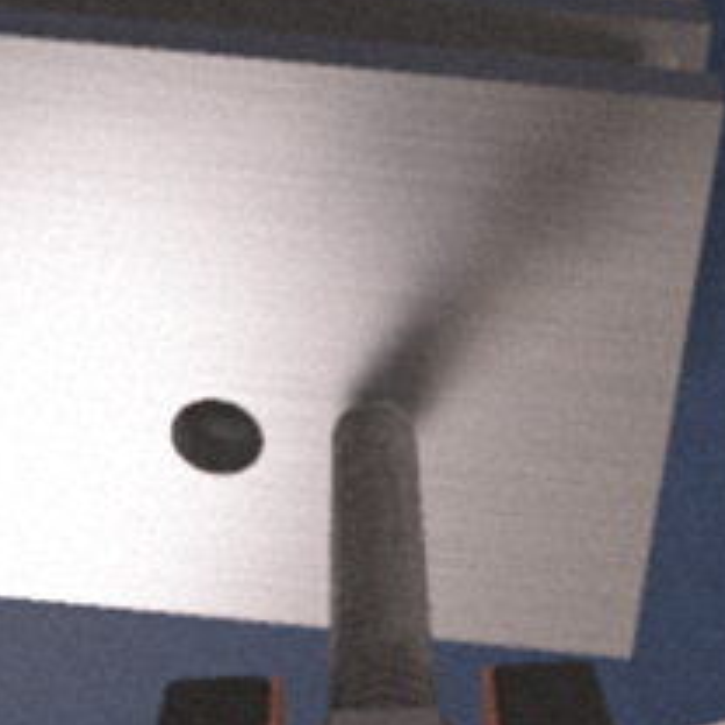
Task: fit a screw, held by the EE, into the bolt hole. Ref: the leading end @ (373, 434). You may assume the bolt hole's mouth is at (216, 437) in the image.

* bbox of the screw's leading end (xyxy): [332, 399, 414, 468]
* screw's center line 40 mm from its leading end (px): (381, 669)
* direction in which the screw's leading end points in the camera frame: [-0.05, -0.46, 0.89]
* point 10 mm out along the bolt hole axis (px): (199, 490)
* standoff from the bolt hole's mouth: 2 mm
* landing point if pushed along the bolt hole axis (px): (375, 424)
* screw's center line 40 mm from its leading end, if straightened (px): (328, 685)
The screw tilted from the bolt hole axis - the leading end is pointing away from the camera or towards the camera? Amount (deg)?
away, 5 deg
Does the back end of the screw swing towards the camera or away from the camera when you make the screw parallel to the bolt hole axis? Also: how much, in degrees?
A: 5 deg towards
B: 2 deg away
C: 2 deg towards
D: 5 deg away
D
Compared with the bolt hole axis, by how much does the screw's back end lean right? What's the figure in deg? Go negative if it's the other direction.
6
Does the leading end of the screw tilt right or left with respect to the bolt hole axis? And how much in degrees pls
left, 6 deg
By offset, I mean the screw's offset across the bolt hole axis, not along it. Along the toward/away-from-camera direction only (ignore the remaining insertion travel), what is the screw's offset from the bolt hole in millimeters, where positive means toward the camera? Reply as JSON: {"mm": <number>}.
{"mm": 7}
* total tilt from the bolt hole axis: 8 deg
